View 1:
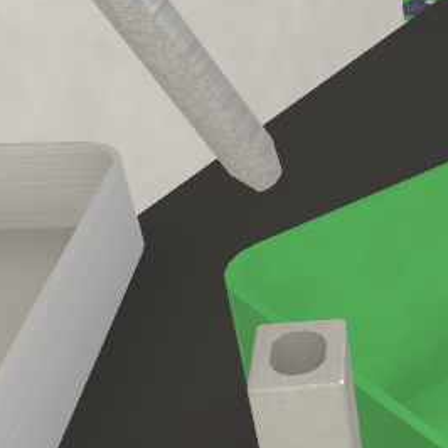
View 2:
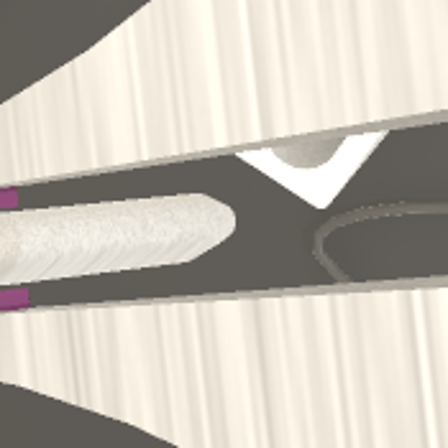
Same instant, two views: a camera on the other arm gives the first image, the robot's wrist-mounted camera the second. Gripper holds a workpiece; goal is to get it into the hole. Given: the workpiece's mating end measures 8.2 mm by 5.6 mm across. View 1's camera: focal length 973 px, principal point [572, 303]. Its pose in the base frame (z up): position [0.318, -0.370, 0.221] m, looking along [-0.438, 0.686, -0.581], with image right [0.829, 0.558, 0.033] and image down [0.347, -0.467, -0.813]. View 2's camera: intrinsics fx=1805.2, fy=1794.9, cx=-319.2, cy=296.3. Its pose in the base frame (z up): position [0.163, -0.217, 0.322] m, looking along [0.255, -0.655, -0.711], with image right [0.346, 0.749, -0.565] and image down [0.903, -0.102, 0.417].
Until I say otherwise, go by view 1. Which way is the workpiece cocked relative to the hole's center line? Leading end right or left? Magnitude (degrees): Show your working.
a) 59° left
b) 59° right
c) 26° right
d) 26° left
Leading end at [269, 180]
20 mm back along its center line: [172, 53]
If it were straight, that would be at [245, 35]
The difference has a component of 76.0 px left
At about 8.6 px/mm, that's 76.0 / 8.6 = 8.8 mm
Its tail end leans asin(8.8 / 20) = 26° that way, so its leading end points right
Answer: c
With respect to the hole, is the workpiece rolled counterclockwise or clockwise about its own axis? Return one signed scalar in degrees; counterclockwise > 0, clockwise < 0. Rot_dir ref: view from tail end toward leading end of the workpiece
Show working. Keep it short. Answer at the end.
Across its leading end, its midline runs from [259, 184] to [279, 176]
Matched to the hole, that would run from [258, 185] to [280, 174]
So it's rolled about 15° clockwise
Answer: -15
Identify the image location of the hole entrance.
[298, 352]
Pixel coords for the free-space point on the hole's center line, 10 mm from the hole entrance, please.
[289, 298]
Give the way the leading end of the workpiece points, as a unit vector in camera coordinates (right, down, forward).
[0.42, 0.70, 0.58]
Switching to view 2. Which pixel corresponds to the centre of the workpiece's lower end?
[217, 224]
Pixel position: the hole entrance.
[308, 126]
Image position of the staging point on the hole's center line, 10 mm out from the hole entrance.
[279, 158]
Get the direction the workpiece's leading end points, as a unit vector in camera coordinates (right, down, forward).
[0.84, -0.10, 0.53]
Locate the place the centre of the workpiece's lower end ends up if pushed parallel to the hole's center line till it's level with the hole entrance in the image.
[309, 124]
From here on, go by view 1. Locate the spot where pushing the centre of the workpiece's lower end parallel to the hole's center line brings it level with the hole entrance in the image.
[298, 351]
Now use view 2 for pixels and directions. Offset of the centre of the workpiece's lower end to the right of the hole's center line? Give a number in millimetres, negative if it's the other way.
+0.1
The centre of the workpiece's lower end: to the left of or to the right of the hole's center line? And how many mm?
right, 0.1 mm
